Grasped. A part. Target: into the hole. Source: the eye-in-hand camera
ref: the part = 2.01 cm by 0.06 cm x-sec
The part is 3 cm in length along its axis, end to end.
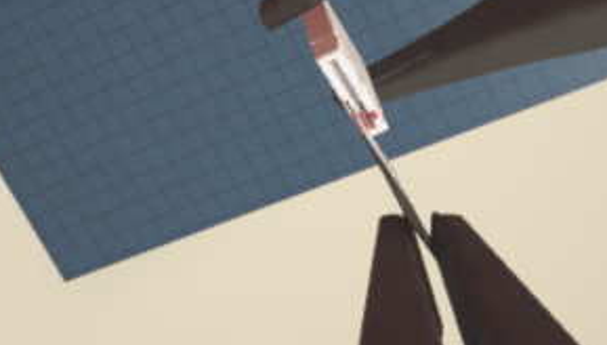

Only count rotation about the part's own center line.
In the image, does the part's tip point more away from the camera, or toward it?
away
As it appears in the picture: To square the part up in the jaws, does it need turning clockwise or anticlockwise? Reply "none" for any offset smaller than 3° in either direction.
clockwise
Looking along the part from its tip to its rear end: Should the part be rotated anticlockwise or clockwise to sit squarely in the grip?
anticlockwise
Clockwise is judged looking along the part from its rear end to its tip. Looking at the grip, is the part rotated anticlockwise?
yes
